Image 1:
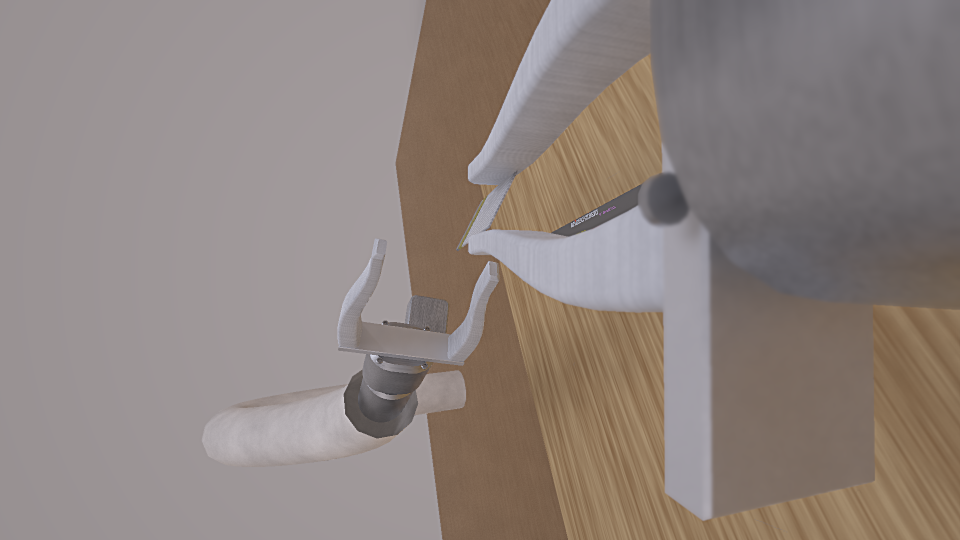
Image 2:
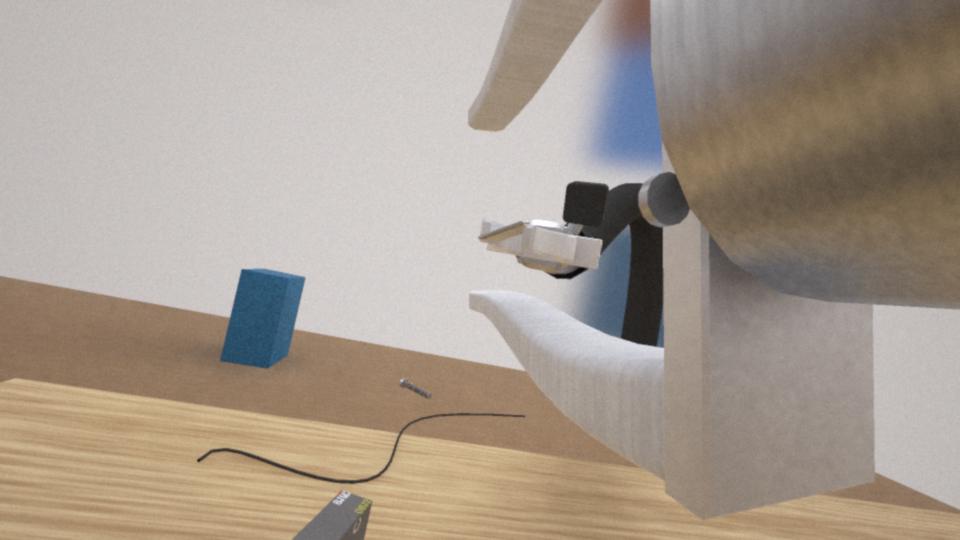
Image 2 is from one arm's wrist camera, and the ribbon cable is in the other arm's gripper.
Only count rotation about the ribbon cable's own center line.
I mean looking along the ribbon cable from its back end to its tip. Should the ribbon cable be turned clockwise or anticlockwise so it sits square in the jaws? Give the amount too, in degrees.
Anticlockwise, 29°
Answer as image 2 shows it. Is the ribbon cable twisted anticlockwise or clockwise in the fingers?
Anticlockwise
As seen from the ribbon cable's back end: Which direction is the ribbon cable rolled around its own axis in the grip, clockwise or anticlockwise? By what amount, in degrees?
Clockwise, 29°
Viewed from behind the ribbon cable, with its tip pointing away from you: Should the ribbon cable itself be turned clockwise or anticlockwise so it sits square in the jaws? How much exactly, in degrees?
Anticlockwise, 29°
